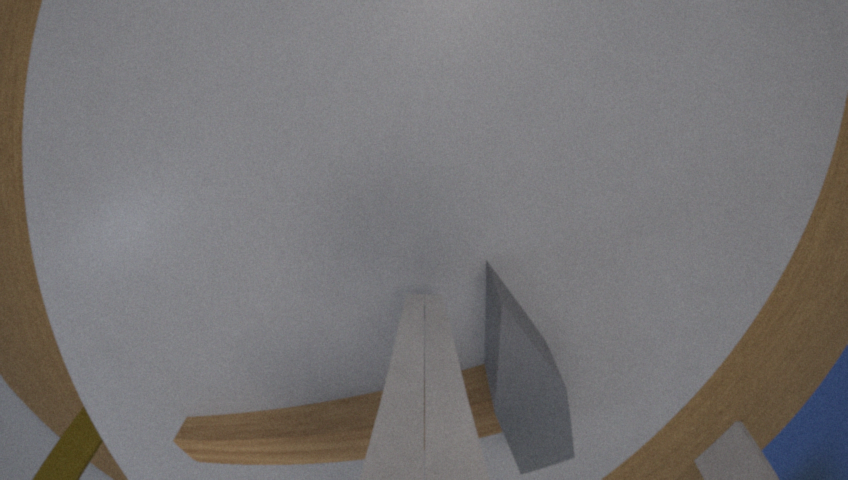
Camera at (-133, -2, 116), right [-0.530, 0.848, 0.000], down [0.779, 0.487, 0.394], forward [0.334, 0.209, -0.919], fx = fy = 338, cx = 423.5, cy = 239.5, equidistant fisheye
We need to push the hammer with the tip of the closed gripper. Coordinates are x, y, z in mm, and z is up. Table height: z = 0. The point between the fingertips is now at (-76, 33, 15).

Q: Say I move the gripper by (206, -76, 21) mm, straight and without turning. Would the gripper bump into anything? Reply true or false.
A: false

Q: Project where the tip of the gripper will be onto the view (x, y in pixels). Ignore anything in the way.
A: (173, 462)

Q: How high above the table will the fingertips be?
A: 37 mm

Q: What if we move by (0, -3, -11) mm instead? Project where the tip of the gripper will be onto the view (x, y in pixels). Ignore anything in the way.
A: (418, 282)

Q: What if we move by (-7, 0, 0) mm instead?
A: (434, 288)
